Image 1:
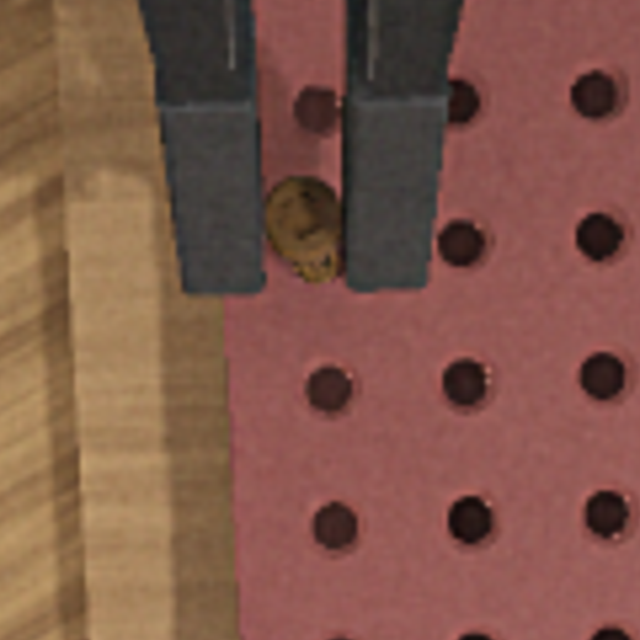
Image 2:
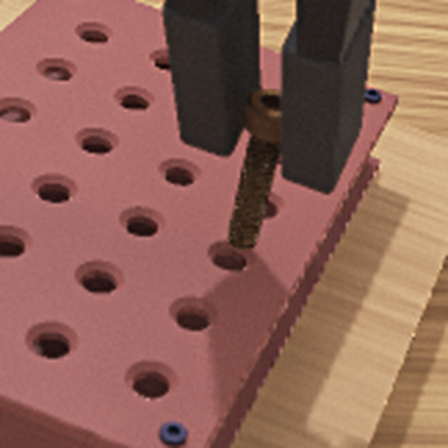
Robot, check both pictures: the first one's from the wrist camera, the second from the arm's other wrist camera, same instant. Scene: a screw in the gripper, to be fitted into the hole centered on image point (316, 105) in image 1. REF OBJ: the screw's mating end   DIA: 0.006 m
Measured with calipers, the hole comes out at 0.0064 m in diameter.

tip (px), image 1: (316, 262)
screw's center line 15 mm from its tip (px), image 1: (309, 240)
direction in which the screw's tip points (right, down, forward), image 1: [0.05, -0.09, 0.99]
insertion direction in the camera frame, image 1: [0.02, -0.08, 1.00]
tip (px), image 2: (241, 240)
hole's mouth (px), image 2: (193, 313)
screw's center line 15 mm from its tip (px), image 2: (257, 175)
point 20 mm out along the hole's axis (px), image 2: (208, 223)
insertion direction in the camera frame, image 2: [-0.18, 0.64, 0.74]
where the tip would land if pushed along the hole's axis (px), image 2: (239, 250)
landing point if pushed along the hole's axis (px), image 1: (316, 265)

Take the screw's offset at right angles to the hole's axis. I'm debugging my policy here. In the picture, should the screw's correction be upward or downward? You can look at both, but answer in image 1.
Upward

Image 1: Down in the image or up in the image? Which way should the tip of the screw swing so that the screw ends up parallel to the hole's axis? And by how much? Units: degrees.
0°

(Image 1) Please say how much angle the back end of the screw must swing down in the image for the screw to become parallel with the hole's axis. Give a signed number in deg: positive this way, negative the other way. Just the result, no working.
0

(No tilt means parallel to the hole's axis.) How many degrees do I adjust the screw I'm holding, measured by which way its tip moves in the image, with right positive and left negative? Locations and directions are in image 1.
-2°

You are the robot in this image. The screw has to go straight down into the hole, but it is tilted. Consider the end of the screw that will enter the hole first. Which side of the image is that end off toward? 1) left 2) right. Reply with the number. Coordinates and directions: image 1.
2

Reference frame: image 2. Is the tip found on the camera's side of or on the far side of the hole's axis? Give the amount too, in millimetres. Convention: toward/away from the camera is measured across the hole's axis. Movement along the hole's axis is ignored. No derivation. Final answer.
19.6 mm to the far side

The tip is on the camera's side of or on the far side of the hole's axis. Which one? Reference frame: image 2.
far side
